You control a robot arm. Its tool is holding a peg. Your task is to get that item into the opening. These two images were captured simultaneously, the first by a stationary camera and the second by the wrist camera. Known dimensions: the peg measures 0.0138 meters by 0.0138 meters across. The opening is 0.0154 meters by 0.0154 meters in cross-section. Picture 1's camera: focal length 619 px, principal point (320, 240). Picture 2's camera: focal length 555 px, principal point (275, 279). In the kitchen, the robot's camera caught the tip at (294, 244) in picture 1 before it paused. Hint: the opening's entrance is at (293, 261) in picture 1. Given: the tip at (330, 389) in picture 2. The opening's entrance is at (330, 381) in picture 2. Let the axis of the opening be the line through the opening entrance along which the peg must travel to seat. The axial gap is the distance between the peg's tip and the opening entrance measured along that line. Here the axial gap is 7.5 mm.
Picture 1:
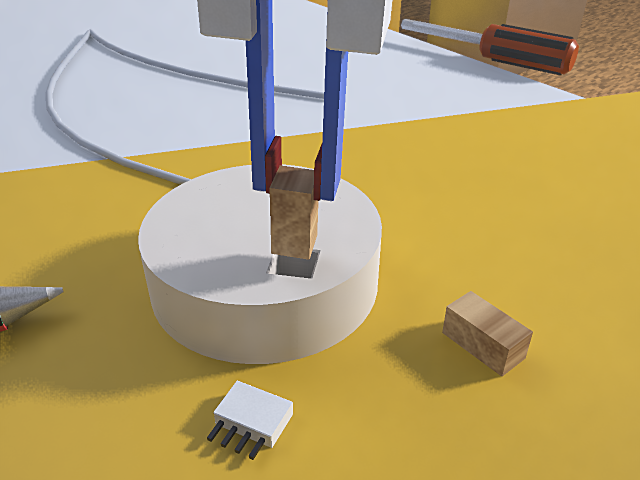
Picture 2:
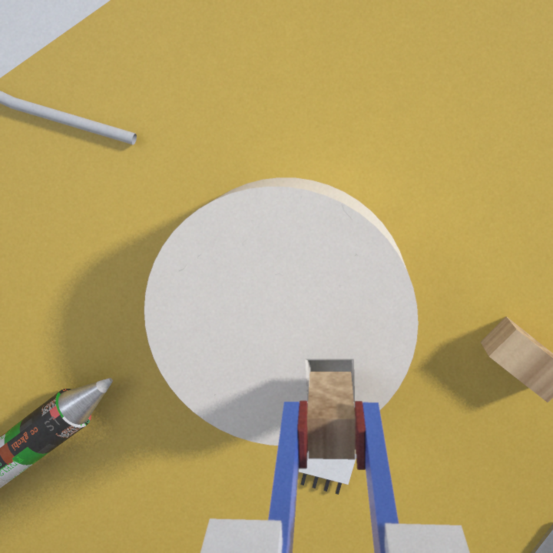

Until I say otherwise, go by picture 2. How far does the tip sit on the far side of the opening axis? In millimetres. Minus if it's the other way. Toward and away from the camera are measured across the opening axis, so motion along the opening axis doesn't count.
-0.5
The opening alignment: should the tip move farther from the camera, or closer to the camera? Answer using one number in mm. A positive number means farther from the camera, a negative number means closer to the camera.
0.5
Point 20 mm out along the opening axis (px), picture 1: (292, 216)
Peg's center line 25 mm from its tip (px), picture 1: (295, 187)
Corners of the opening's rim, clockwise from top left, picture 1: (278, 246), (318, 251), (310, 277), (268, 272)
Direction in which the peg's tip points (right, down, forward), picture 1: [-0.03, 0.77, 0.64]
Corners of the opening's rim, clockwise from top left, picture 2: (307, 361), (351, 361), (352, 401), (309, 400)
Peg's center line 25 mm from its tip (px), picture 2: (331, 432)
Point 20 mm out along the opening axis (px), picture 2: (328, 409)
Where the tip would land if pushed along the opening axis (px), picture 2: (331, 380)
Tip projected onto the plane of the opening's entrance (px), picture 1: (295, 260)
